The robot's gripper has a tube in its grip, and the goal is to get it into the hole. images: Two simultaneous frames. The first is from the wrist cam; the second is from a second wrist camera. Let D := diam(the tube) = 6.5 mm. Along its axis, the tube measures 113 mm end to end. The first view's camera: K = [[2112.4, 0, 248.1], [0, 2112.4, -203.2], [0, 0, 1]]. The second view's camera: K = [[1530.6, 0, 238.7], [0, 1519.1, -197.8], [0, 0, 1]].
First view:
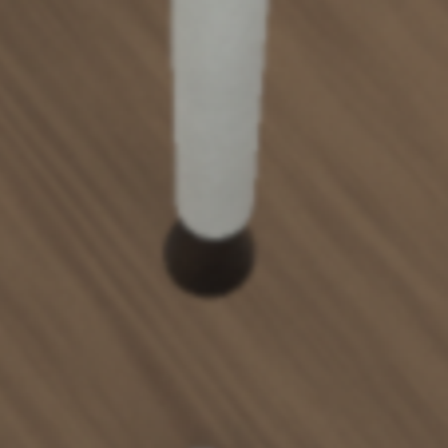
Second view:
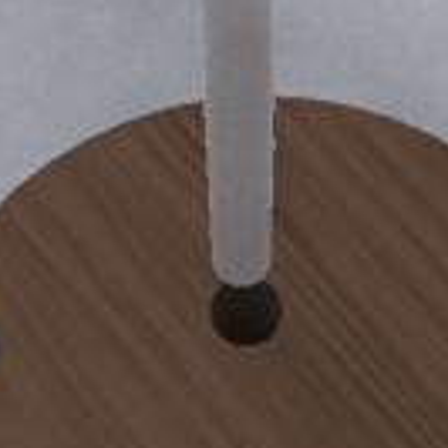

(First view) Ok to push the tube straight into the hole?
Yes. It's lined up and straight, so slide it straight in.
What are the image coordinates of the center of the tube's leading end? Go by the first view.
(214, 200)
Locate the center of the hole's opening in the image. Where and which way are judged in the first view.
(209, 252)
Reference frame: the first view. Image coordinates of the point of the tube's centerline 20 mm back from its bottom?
(216, 118)
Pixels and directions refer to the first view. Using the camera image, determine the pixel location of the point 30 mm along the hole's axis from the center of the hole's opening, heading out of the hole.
(206, 141)
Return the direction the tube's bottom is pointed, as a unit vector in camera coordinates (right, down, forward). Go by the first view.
[-0.02, 0.48, 0.88]
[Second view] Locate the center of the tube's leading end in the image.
(241, 258)
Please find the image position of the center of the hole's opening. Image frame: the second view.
(246, 310)
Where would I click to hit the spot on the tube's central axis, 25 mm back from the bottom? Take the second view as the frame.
(239, 154)
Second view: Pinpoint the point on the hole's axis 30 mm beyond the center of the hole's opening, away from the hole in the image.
(247, 199)
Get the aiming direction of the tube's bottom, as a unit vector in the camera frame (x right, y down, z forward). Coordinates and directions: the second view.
[0.01, 0.64, 0.77]
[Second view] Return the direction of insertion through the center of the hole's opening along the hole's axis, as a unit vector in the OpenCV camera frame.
[0.00, 0.64, 0.77]
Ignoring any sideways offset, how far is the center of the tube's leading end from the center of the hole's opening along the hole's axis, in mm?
15.2 mm
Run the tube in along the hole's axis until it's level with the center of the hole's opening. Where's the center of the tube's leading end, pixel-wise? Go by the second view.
(241, 310)
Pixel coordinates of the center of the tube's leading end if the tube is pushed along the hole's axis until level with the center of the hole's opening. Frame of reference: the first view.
(215, 252)
